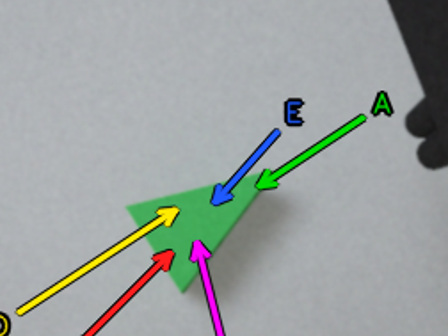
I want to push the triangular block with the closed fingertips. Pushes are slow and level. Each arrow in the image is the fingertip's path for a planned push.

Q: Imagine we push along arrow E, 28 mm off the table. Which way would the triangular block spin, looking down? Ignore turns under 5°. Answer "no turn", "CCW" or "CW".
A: CW
